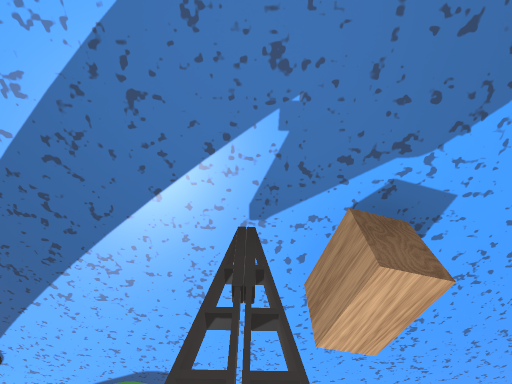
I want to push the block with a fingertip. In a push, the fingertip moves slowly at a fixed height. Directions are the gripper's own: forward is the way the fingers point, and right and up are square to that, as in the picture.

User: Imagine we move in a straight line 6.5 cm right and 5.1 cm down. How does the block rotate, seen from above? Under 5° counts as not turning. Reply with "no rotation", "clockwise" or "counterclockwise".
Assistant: counterclockwise

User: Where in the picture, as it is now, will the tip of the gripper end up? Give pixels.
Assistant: (335, 290)
